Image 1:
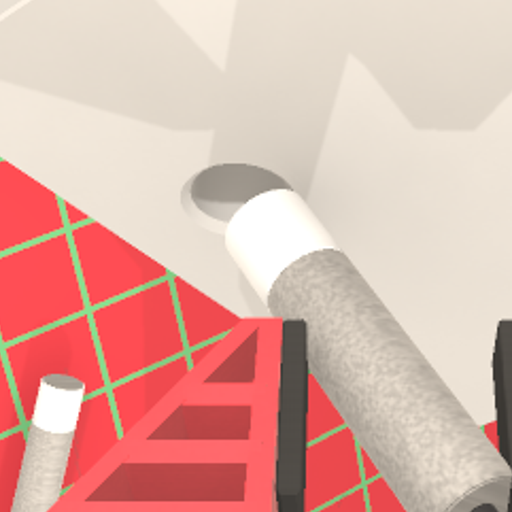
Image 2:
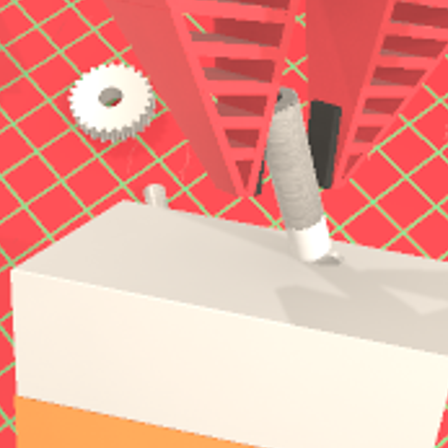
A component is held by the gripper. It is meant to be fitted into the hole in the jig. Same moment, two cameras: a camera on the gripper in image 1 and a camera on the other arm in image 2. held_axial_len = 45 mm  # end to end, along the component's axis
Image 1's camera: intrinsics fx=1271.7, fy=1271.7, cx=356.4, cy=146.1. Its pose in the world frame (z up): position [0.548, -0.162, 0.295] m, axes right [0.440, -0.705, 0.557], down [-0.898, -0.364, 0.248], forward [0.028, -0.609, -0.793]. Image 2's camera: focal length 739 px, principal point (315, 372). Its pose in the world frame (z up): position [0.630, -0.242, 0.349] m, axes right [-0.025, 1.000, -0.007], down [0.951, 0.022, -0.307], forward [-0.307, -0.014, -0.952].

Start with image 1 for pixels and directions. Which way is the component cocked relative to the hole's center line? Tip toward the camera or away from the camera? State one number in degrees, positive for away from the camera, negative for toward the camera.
9
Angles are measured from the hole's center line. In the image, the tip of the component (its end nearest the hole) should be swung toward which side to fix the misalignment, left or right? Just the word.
right
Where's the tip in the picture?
(264, 223)
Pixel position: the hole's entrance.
(238, 201)
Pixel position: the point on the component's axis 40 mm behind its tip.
(453, 482)
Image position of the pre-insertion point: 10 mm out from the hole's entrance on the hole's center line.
(232, 270)
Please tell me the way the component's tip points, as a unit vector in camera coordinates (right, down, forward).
[-0.50, -0.59, 0.64]
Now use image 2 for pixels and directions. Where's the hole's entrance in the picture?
(320, 256)
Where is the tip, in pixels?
(311, 247)
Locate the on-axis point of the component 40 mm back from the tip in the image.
(278, 115)
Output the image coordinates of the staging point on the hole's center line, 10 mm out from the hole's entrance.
(326, 220)
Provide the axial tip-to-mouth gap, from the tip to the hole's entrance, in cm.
0.26 cm
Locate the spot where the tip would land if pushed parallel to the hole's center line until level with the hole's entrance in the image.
(309, 256)
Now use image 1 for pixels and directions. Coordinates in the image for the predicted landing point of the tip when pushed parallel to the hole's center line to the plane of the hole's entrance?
(265, 205)
